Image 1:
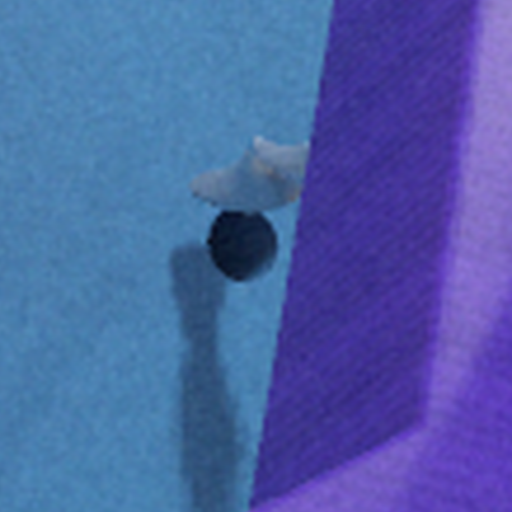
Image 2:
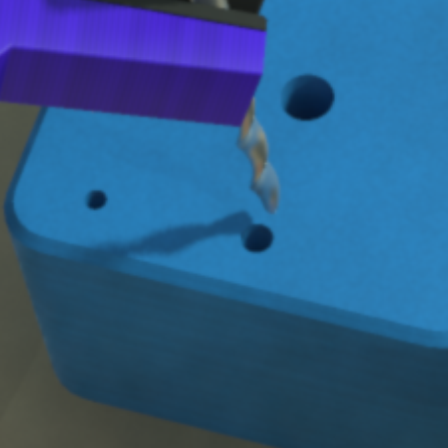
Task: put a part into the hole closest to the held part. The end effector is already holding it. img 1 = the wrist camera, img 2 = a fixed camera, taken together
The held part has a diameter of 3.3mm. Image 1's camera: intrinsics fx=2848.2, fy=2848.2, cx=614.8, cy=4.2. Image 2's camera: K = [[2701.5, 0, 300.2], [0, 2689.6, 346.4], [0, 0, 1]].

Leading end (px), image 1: (222, 185)
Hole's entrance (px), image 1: (243, 244)
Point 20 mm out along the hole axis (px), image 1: (466, 157)
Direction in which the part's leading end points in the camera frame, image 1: [-0.52, 0.17, 0.84]
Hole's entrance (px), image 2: (257, 238)
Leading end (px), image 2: (268, 202)
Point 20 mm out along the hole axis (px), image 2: (242, 144)
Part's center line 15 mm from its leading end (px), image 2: (246, 127)
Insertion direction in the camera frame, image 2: [0.06, 0.45, 0.89]
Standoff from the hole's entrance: 0.29 cm
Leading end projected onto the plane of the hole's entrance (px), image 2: (270, 215)
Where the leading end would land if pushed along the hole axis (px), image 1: (194, 197)
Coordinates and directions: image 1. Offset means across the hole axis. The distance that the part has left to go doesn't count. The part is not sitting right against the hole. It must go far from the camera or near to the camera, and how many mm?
Far from the camera, by 1.5 mm.
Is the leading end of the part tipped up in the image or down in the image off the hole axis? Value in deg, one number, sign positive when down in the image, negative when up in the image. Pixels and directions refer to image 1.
-2.8
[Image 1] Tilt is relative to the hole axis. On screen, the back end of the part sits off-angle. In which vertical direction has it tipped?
Down
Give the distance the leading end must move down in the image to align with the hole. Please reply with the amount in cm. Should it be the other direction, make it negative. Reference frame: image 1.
0.28
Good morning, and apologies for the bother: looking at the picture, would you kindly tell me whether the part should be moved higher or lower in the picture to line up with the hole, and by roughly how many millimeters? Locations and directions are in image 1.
Lower, by 2.8 mm
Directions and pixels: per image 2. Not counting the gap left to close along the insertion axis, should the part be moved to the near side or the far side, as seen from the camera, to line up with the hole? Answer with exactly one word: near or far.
near
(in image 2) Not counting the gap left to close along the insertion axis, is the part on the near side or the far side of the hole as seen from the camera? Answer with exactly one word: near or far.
far
